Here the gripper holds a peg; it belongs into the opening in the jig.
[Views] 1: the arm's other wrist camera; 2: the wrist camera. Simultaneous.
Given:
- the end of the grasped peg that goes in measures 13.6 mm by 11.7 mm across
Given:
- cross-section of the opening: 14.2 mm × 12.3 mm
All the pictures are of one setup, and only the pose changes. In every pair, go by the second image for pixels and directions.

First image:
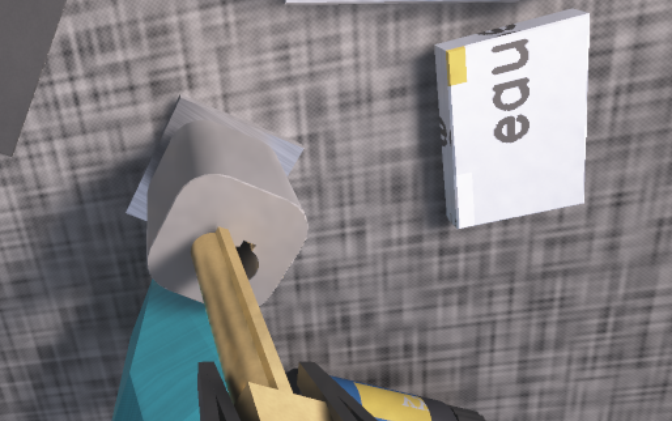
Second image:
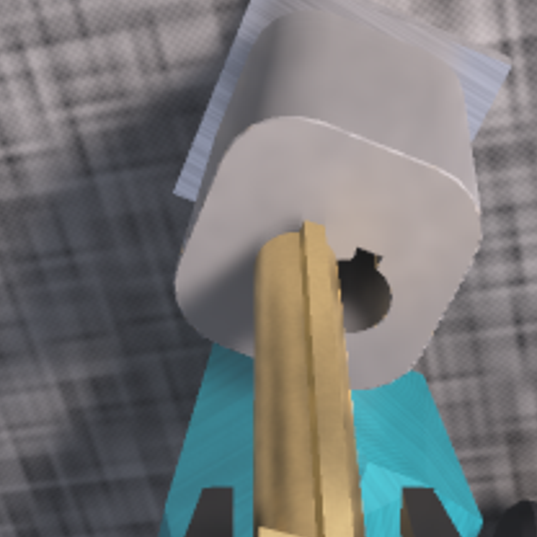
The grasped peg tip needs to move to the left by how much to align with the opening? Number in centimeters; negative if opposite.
-0.77

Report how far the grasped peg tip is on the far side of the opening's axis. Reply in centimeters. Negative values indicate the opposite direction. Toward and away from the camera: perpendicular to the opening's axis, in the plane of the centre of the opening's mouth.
-0.49

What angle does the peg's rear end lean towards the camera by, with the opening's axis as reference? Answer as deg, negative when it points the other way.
-1.7

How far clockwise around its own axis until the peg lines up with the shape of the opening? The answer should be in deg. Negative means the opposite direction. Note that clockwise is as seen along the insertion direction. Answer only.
2.4

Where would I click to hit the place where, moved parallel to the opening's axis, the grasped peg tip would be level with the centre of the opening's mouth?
(296, 263)

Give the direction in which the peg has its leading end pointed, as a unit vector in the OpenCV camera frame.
[0.00, -0.48, 0.88]

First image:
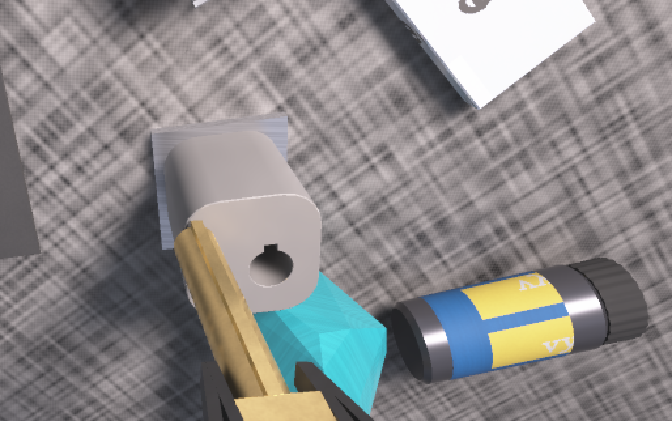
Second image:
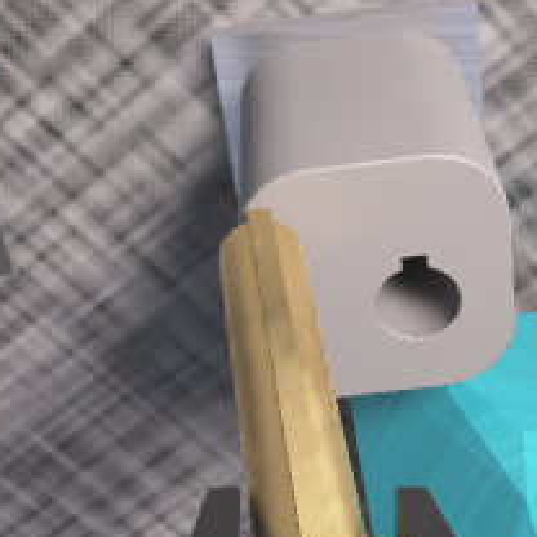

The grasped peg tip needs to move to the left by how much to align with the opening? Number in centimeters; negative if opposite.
-2.15

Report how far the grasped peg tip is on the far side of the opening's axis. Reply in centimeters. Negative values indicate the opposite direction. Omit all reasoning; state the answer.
-1.19

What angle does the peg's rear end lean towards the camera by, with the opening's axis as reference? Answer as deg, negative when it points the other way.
-3.2

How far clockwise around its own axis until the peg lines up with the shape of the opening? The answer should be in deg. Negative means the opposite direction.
-5.8

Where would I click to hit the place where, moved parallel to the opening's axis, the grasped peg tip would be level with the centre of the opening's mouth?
(260, 249)

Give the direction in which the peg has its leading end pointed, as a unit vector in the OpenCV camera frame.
[-0.10, -0.52, 0.85]

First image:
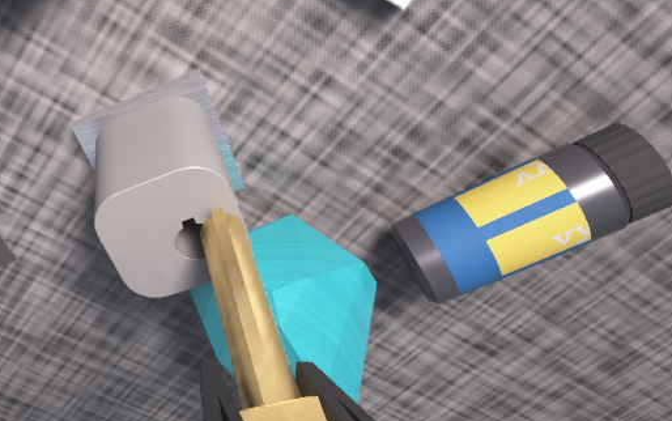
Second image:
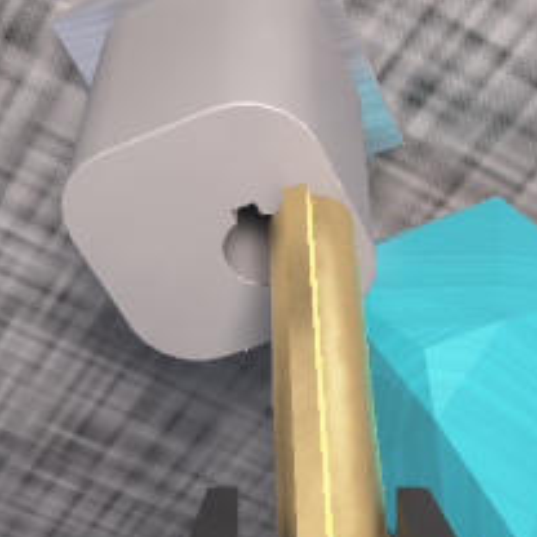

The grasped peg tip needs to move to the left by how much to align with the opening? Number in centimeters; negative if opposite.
0.62

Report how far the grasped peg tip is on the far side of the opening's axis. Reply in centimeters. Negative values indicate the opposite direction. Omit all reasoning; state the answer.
-0.47

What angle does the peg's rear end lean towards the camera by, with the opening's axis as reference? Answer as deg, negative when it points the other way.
-3.3

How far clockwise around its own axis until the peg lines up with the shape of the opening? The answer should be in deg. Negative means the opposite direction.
-6.6

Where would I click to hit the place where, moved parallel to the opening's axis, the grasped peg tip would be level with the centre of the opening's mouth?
(311, 223)

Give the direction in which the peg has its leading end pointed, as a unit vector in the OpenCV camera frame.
[-0.01, -0.60, 0.80]

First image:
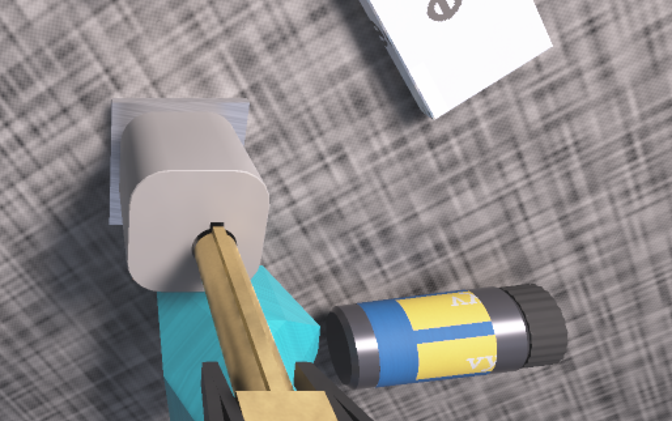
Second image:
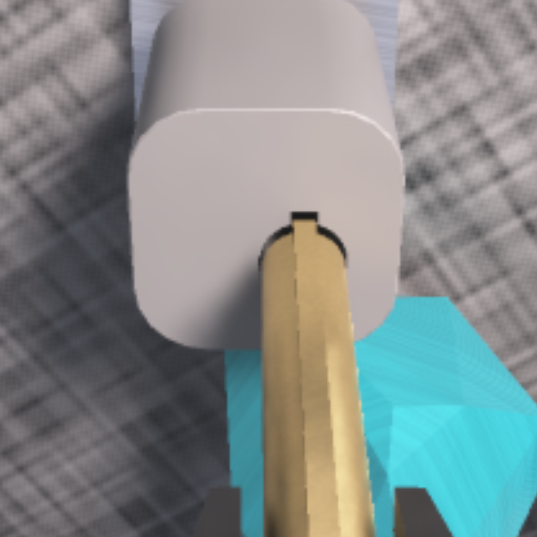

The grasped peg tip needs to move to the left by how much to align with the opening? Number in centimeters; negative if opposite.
0.00

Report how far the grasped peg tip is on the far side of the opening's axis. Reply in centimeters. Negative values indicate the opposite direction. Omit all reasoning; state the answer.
0.00

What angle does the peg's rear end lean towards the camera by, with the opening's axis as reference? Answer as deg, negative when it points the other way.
0.0

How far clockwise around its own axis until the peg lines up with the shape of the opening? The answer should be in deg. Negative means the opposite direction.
0.0

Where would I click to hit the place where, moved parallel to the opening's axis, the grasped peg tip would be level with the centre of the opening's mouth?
(303, 261)

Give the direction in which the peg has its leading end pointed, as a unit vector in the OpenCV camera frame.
[0.00, -0.48, 0.88]
